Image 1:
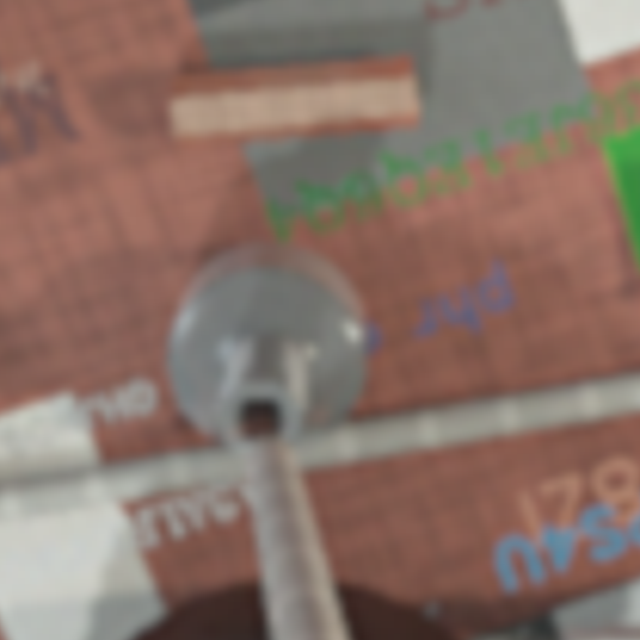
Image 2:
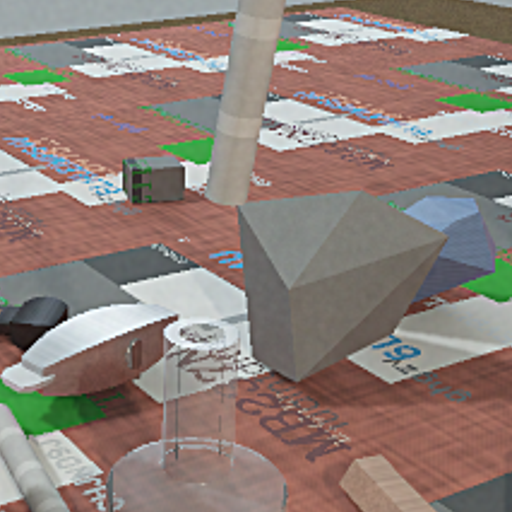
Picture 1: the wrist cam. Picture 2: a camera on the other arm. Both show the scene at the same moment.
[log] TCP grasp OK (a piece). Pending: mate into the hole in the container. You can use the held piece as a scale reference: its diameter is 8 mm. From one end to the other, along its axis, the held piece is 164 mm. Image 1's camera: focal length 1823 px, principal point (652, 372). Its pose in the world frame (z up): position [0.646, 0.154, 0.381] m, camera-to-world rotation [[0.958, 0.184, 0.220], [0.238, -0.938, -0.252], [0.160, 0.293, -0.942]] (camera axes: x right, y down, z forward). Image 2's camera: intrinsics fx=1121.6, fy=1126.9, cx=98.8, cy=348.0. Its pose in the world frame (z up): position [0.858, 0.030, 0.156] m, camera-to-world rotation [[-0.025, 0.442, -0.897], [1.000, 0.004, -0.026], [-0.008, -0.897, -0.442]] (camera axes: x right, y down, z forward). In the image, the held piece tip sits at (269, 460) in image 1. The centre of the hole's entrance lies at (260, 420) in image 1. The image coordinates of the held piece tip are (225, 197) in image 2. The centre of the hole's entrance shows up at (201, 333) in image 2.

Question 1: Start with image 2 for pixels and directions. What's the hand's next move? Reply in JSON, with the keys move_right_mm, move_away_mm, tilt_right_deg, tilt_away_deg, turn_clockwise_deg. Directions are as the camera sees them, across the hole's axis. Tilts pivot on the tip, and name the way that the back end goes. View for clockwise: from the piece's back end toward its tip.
{"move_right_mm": -3.6, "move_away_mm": 2.0, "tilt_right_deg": -8, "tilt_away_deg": 3, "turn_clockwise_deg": 0}
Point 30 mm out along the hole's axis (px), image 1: (252, 478)
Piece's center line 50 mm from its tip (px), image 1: (288, 542)
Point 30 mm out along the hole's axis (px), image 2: (207, 190)
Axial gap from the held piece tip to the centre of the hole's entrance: 29.4 mm
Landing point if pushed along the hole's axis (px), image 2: (219, 338)
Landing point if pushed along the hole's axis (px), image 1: (275, 405)
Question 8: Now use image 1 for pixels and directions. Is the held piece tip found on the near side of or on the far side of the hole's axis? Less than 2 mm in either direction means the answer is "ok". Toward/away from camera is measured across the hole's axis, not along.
Near side
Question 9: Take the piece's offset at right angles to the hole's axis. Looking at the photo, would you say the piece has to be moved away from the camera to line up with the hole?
Yes
